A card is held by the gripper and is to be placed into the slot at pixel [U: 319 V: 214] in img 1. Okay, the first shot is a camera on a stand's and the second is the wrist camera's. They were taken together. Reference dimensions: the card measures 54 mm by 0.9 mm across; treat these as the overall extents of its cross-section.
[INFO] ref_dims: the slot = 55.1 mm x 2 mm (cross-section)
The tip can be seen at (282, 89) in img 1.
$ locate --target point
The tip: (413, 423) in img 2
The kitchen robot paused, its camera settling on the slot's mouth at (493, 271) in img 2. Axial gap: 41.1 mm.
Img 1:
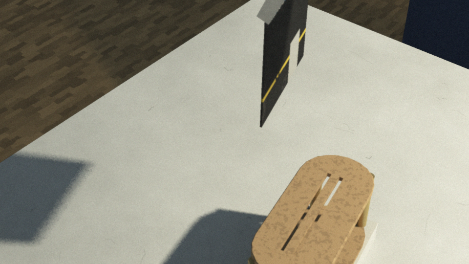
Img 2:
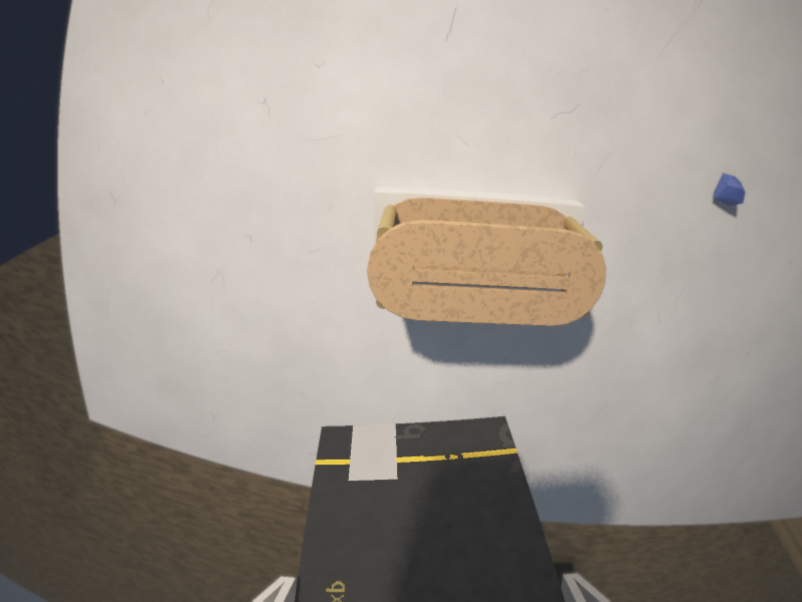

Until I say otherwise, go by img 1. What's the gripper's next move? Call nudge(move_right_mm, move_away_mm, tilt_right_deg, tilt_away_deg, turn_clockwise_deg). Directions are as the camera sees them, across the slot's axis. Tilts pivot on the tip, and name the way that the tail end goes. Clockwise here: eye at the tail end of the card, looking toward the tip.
nudge(21.7, -34.3, 0, 4, 4)
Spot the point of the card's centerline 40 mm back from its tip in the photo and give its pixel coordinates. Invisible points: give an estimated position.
(287, 16)
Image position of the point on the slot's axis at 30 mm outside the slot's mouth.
(325, 163)
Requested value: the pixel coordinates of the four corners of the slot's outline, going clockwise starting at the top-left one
(339, 177), (343, 178), (296, 255), (292, 253)
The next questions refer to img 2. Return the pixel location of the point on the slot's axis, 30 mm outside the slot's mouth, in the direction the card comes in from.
(509, 311)
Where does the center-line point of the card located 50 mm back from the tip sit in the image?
(426, 571)
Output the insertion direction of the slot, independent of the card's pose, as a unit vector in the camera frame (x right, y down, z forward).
[0.03, -0.44, 0.90]
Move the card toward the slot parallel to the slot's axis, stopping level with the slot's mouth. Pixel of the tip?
(415, 349)
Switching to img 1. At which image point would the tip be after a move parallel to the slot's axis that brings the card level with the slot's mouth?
(277, 159)
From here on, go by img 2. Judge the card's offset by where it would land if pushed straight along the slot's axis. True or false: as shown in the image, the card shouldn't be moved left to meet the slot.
True
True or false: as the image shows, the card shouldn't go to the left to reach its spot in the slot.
True
